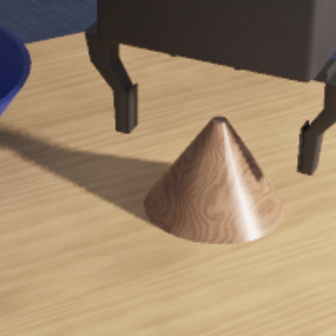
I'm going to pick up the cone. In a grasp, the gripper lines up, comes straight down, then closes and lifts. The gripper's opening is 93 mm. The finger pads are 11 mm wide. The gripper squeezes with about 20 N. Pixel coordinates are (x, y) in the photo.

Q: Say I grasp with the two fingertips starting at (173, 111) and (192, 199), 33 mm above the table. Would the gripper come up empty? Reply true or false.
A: true
